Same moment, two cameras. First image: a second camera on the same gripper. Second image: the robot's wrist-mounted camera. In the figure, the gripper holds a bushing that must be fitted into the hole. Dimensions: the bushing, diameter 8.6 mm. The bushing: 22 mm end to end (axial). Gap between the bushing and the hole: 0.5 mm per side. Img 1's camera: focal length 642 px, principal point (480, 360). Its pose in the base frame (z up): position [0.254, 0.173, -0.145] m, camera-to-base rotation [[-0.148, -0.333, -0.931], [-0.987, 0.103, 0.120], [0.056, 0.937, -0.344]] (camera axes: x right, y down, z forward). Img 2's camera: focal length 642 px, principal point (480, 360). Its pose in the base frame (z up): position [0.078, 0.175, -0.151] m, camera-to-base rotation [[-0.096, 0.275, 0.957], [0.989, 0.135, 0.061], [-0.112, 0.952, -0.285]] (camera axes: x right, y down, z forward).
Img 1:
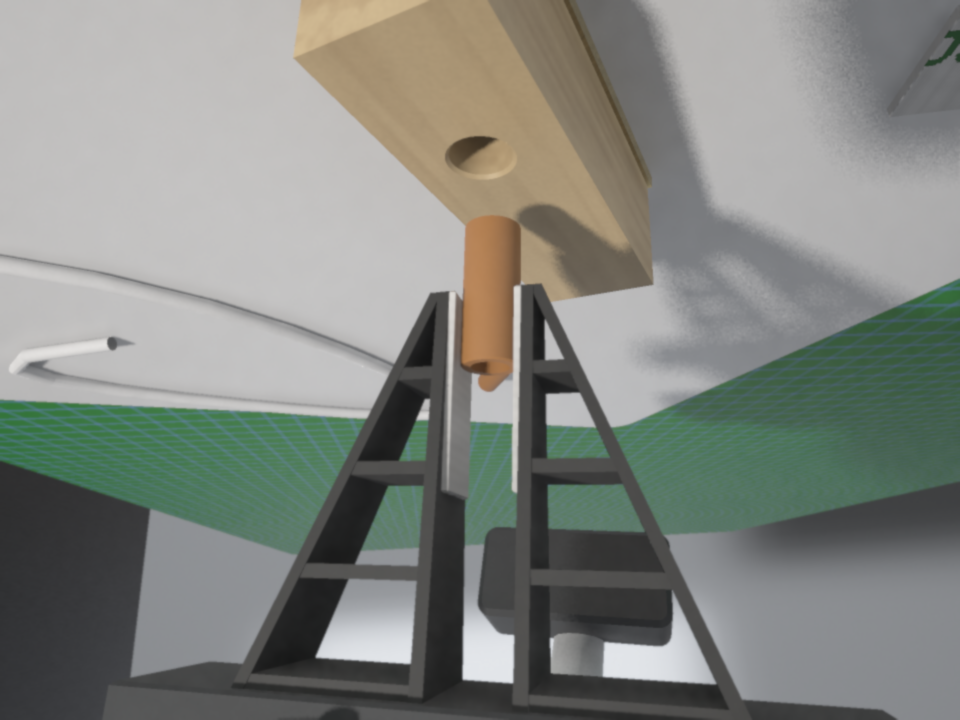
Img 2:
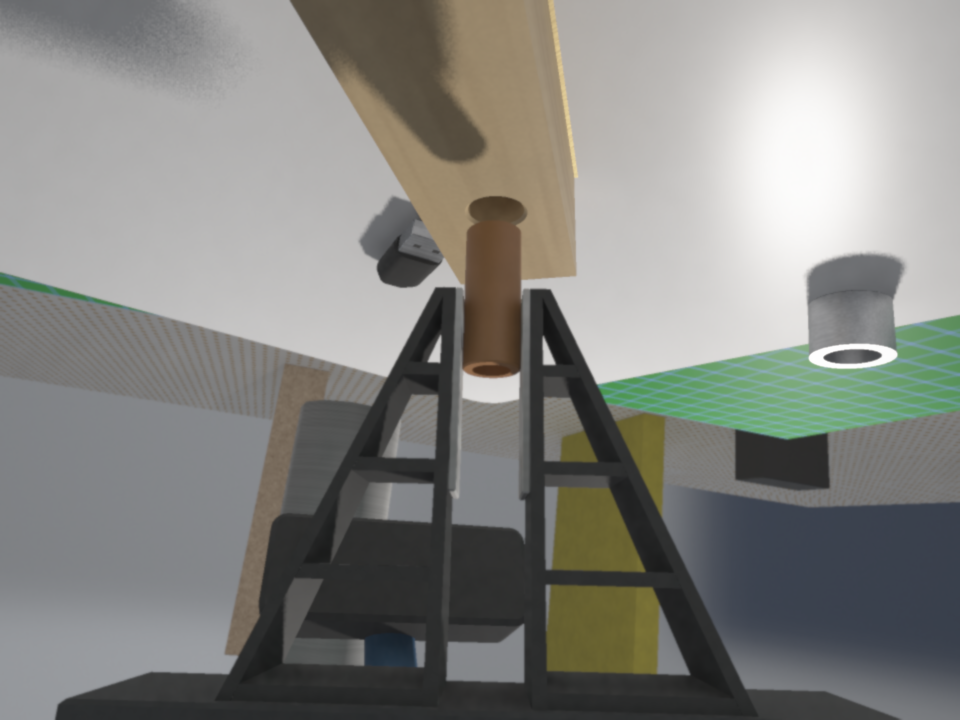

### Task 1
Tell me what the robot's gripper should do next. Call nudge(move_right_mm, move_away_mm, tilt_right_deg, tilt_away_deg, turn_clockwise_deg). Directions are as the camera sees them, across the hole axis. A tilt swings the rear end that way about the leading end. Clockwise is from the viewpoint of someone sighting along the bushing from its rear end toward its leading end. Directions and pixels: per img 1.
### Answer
nudge(-2.1, -6.7, 0, 0, 0)
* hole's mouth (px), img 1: (480, 158)
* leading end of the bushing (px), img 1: (493, 229)
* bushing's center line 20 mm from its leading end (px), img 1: (490, 352)
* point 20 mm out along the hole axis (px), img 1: (477, 282)
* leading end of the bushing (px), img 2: (494, 234)
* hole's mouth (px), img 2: (496, 213)
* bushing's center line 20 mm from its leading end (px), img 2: (491, 355)
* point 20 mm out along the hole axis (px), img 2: (494, 322)
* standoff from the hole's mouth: 8.0 mm
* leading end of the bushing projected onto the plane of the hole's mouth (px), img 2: (494, 190)
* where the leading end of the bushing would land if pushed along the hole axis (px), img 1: (493, 184)
